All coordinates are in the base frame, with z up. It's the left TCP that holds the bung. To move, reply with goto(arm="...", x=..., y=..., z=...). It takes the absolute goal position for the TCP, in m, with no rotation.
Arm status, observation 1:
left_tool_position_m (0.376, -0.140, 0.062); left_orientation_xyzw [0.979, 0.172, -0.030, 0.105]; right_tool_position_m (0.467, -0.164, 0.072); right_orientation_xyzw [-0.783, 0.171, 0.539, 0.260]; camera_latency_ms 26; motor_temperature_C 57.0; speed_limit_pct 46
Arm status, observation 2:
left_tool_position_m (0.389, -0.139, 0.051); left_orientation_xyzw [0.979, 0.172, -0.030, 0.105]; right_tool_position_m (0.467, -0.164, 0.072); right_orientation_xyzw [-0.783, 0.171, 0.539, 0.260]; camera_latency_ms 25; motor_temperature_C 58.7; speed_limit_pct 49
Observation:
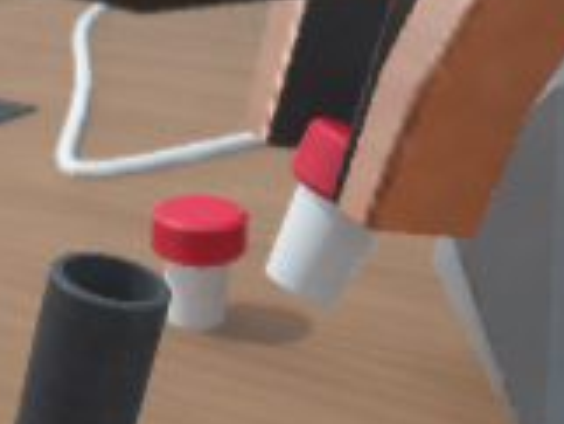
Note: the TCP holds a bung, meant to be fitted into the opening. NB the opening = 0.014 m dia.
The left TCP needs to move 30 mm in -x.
goto(arm="left", x=0.359, y=-0.139, z=0.051)
